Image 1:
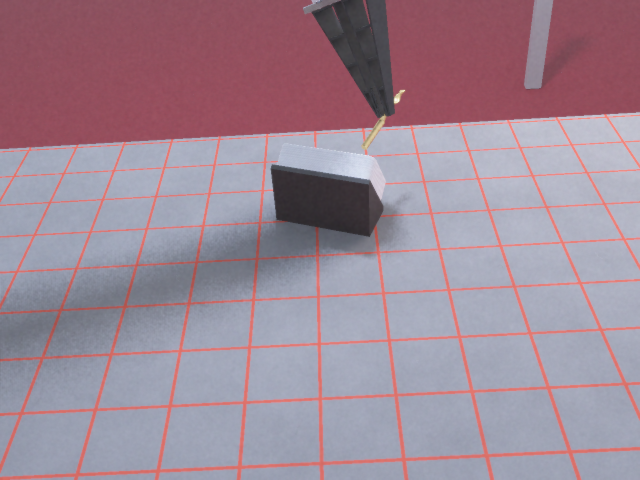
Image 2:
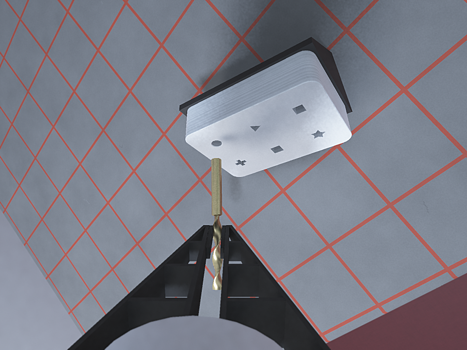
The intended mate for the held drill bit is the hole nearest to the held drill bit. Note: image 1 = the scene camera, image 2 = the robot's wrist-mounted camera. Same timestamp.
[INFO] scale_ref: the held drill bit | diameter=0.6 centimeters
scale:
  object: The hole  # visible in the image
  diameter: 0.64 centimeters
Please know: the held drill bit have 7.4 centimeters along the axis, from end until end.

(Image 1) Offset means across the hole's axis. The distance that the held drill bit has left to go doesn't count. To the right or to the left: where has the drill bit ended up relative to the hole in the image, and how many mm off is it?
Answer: To the left, 1.6 mm

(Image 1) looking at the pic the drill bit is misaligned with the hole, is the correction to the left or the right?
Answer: to the right

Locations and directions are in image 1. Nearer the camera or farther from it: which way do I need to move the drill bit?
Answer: Farther from it.

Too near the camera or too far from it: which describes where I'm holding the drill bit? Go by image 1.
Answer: Too near the camera.

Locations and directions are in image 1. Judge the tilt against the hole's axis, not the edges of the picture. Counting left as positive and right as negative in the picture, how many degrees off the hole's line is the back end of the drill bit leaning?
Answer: -16°

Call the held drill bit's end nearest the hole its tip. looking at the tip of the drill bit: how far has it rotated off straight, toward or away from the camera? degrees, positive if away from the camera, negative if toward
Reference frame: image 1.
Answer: -14°

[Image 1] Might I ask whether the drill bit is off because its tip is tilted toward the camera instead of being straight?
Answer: Yes
